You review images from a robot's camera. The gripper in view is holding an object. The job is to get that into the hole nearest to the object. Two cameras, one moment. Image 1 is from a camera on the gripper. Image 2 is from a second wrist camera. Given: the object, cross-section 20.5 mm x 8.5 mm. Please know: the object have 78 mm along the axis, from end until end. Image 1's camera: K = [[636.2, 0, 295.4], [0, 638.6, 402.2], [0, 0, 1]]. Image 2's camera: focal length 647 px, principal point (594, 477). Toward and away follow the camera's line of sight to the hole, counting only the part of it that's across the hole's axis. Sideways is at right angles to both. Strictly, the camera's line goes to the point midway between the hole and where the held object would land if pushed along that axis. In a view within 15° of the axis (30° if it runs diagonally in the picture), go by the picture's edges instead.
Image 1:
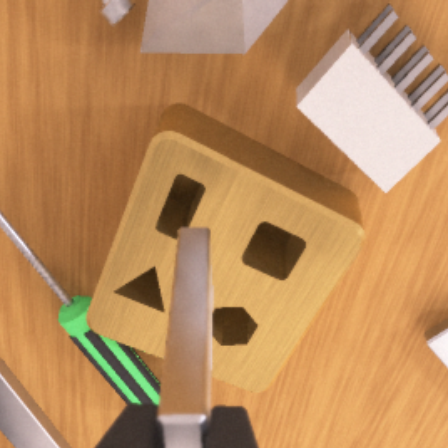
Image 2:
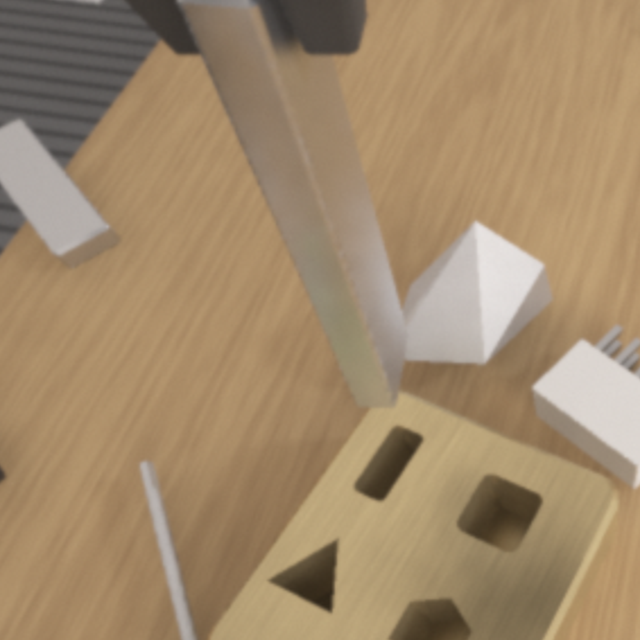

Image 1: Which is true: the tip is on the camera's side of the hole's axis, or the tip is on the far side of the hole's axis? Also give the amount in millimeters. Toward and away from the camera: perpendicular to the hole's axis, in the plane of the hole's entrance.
6.0 mm to the camera's side

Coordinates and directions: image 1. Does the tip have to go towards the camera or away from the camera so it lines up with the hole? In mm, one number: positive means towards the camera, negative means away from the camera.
-6.0

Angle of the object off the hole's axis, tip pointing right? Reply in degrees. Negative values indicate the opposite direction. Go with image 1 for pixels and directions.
-3.4

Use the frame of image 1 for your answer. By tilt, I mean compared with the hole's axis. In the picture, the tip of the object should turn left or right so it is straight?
right

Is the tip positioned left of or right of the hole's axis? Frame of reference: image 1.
right

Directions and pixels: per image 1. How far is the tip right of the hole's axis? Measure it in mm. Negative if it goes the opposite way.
8.1

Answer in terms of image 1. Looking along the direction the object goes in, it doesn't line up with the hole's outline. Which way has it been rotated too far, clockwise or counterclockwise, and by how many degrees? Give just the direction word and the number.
counterclockwise 25.1

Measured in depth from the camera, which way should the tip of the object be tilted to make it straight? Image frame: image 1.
Toward the camera

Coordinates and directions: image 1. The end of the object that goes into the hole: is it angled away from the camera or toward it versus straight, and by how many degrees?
Away from the camera, 4.3°
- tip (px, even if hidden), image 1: (196, 260)
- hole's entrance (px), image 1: (179, 208)
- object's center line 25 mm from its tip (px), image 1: (193, 308)
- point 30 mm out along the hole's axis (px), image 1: (167, 255)
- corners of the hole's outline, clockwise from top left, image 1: (177, 171), (207, 186), (182, 242), (153, 229)
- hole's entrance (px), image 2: (389, 462)
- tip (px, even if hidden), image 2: (383, 371)
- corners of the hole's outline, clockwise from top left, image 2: (395, 423), (426, 436), (382, 503), (350, 488)
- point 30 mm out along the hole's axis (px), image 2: (351, 405)
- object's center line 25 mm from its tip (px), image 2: (355, 289)
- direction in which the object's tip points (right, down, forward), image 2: [-0.08, 0.46, 0.88]
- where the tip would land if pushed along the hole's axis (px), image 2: (425, 450)
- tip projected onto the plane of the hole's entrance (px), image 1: (208, 199)
